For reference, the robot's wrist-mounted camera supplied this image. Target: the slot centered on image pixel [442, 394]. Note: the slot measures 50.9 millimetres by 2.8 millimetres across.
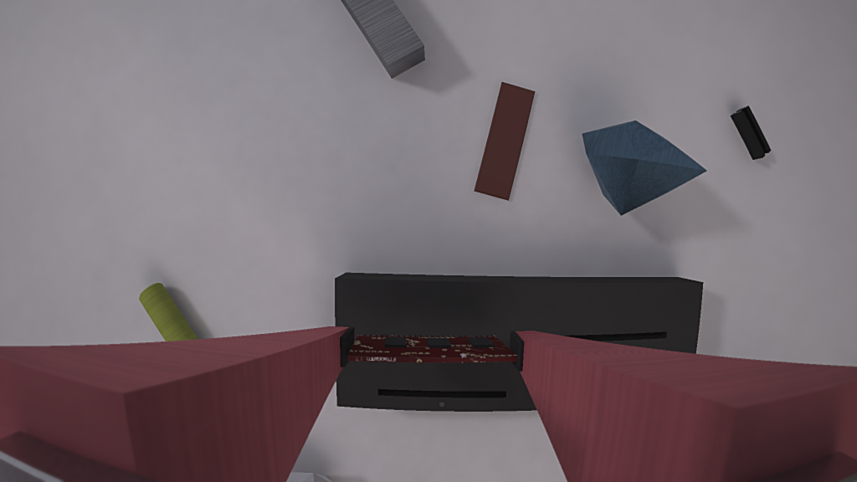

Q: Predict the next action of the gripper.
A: Tilt the grasped PCB's tail end 5° left and 3° farther from the camera, pivoting on its leading end. Shift the grasped PCB 5.9 mm right and 25.5 mm farther from the camera. Then guide it straight in.
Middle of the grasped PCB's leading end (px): (426, 337)
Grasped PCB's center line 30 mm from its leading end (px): (432, 356)
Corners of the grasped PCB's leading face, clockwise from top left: (359, 333), (492, 335), (492, 339), (359, 338)
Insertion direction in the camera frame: [0.01, -0.03, 1.00]
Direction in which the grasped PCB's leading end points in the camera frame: [-0.07, 0.03, 1.00]
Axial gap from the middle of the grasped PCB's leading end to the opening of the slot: 8.1 mm
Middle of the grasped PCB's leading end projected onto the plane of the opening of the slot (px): (427, 332)
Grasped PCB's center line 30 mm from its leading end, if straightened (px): (424, 361)
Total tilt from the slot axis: 6°
